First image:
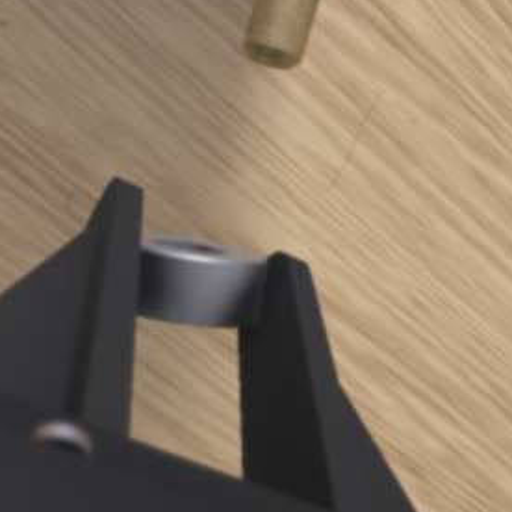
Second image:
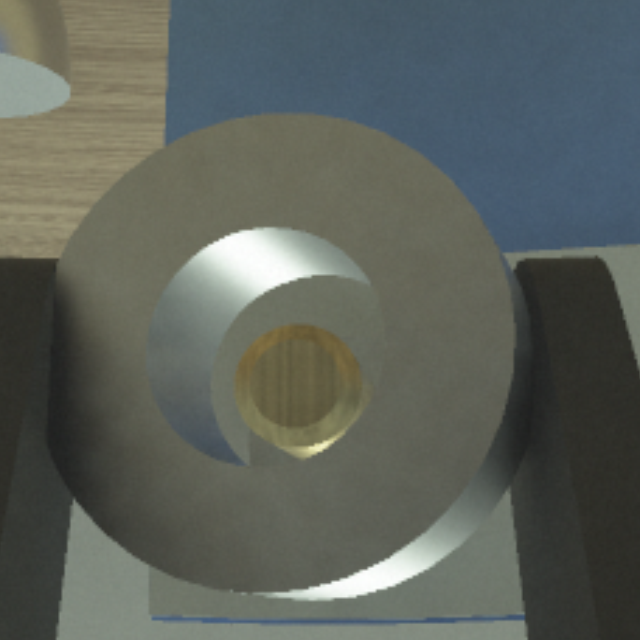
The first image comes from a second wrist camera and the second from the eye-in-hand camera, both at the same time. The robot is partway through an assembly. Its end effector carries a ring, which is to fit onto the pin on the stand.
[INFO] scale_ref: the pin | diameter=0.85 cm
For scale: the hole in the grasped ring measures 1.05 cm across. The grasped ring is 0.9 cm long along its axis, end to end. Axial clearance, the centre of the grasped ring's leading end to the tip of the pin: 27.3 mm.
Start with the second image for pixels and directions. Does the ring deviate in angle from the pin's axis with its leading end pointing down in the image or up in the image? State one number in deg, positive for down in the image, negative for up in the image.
3.3
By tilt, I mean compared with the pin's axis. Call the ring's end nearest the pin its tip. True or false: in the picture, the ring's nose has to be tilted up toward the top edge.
True
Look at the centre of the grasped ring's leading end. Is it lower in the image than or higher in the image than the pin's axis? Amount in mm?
lower, 3 mm
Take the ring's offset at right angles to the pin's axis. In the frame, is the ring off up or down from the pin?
down
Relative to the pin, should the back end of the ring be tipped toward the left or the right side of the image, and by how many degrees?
Toward the right side, 9.0 degrees
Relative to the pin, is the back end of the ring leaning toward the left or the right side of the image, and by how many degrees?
Toward the left side, 9.0 degrees
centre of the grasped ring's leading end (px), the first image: (188, 246)
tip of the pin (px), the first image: (269, 62)
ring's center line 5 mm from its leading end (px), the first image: (183, 283)
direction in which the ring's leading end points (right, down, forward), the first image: [0.15, -0.98, -0.11]
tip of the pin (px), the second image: (295, 383)
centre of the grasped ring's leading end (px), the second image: (316, 380)
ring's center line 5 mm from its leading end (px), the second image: (286, 361)
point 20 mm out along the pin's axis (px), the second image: (248, 339)
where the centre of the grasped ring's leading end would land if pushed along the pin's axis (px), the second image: (362, 429)
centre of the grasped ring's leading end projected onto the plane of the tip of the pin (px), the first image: (247, 49)
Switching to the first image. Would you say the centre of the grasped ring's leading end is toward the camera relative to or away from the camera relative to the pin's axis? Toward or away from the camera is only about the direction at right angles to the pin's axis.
toward
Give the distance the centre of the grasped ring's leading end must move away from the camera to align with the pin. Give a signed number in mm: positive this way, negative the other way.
4
